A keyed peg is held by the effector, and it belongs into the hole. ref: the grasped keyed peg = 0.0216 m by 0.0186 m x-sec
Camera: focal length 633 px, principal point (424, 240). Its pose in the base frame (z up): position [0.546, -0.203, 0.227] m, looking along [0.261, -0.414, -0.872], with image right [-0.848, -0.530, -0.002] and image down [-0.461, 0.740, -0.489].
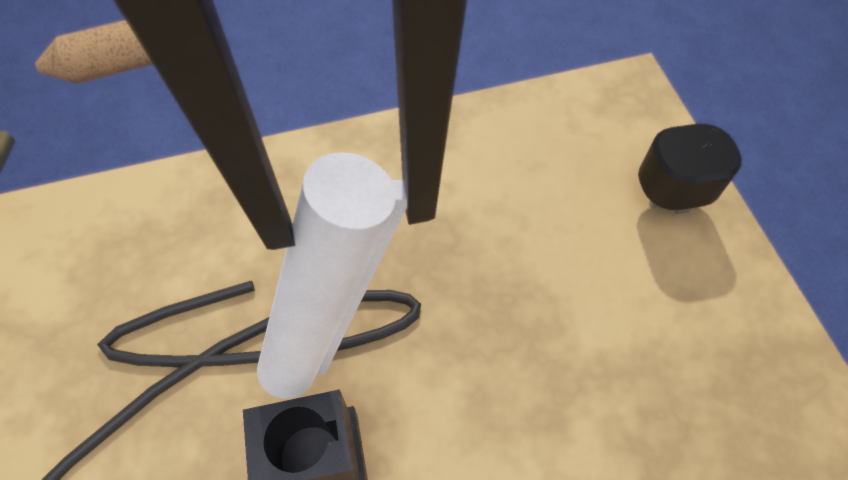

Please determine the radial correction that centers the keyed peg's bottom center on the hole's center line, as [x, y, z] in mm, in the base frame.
[-14.3, 15.1, 0.0]
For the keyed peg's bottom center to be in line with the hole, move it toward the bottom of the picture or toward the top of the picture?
down
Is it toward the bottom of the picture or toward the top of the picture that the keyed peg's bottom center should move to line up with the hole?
down
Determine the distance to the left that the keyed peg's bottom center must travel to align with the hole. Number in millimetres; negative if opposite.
-4.1
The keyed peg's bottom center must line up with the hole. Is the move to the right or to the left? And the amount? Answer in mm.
4.1 mm right
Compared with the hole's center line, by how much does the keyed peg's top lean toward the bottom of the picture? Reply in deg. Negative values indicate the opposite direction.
-4.0
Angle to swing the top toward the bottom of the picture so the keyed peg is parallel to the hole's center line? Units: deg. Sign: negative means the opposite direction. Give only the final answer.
+4.0
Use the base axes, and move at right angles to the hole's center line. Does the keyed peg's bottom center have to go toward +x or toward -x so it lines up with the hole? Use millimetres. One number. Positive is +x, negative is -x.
-14.3
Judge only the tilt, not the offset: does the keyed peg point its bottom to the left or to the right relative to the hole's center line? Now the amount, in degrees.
17.6° left
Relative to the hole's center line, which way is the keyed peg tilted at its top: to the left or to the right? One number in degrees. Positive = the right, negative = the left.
+17.6
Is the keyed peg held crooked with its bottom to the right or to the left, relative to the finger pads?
left
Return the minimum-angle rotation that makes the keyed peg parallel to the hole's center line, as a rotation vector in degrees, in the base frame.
[-13, 13, 0]
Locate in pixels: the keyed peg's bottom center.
(286, 370)
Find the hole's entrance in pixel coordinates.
(296, 438)
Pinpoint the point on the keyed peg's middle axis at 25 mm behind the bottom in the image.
(297, 339)
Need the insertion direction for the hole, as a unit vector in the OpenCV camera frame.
[0.00, 0.49, 0.87]
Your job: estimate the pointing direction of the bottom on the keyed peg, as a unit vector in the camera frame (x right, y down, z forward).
[-0.30, 0.53, 0.80]
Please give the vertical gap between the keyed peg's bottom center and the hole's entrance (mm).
5.4
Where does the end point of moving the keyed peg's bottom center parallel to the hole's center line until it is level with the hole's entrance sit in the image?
(289, 375)
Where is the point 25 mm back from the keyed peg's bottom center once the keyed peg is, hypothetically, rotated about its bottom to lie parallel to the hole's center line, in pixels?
(270, 343)
